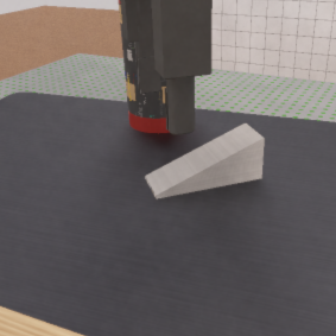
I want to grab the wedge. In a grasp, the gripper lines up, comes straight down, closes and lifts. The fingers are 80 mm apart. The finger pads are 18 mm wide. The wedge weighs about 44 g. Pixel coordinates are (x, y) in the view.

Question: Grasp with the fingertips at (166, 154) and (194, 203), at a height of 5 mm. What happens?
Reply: It's held firmly, and lifts cleanly.
